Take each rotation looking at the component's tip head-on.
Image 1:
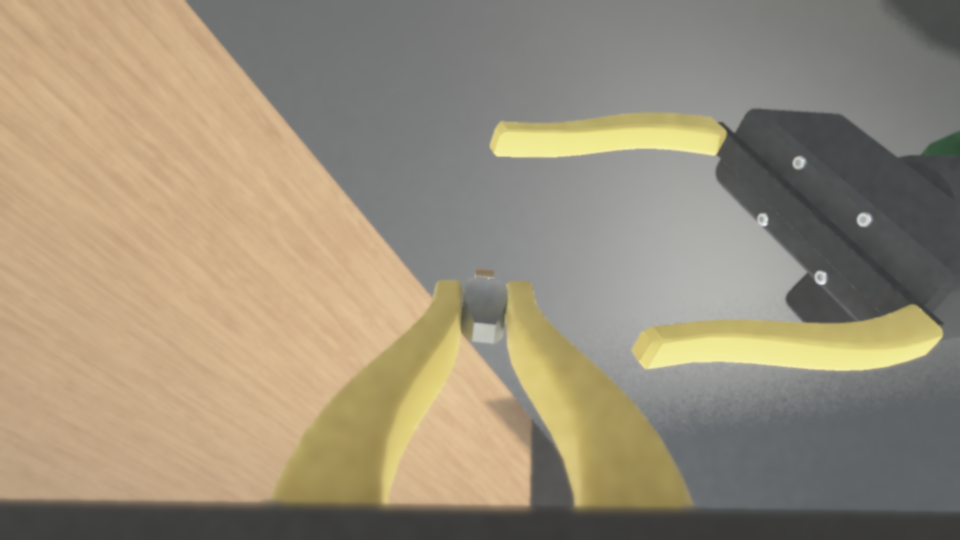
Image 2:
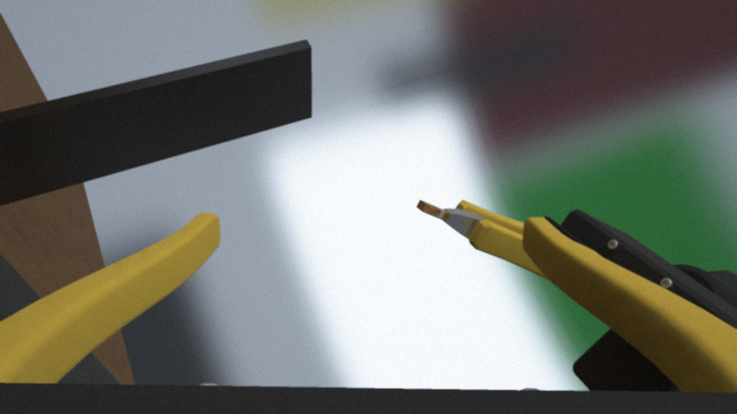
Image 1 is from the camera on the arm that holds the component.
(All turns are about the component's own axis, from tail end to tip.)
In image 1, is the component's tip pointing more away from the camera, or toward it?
away
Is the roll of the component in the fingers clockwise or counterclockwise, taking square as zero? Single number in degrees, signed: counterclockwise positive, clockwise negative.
5
